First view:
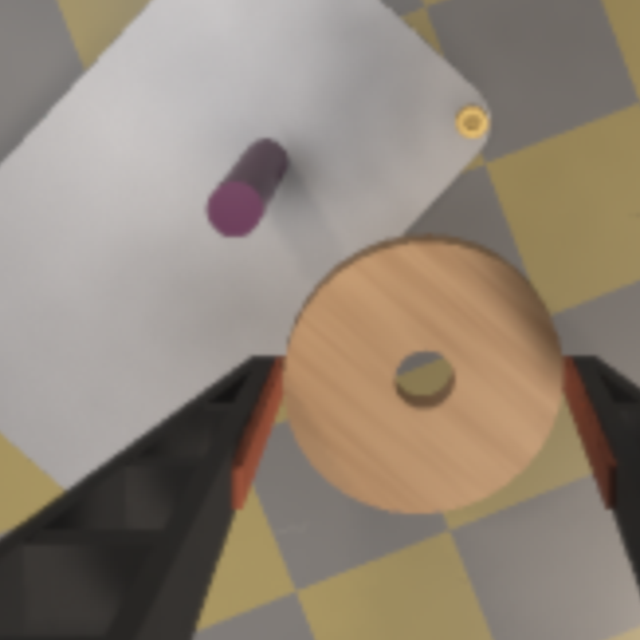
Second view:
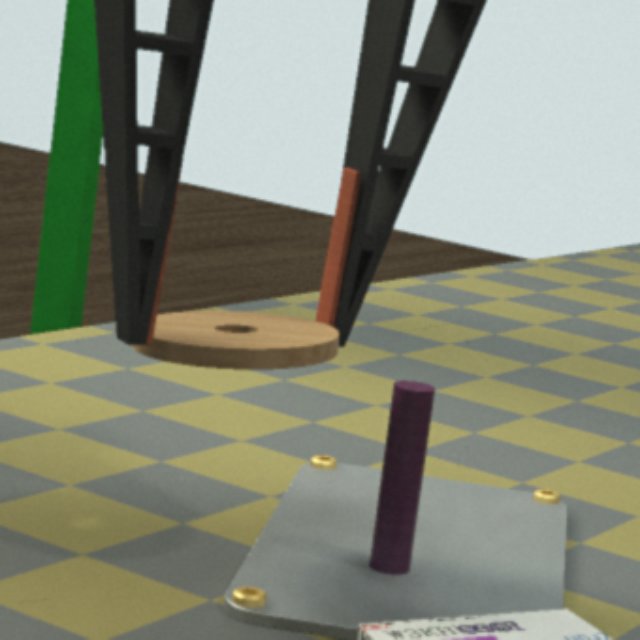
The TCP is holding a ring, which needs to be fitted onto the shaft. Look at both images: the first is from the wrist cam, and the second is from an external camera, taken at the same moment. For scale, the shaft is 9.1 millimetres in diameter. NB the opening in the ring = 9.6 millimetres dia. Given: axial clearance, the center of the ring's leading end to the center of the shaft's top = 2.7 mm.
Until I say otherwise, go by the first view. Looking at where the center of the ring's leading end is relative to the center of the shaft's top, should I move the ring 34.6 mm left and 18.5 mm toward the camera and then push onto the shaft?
Not yet. Tilt the ring's back end 3 degrees left and 3 degrees toward the camera, pivoting on its leading end. Then make that move, and push it straight on.
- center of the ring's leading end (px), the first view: (422, 367)
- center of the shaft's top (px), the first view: (234, 209)
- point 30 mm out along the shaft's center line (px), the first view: (200, 263)
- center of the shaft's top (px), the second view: (414, 386)
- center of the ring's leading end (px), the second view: (235, 349)
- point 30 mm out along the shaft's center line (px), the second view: (433, 249)
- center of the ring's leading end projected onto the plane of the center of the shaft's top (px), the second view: (234, 361)
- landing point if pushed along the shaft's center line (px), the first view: (422, 360)
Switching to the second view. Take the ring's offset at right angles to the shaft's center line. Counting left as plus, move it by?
-39.2 mm
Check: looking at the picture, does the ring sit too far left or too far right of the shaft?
Too far left
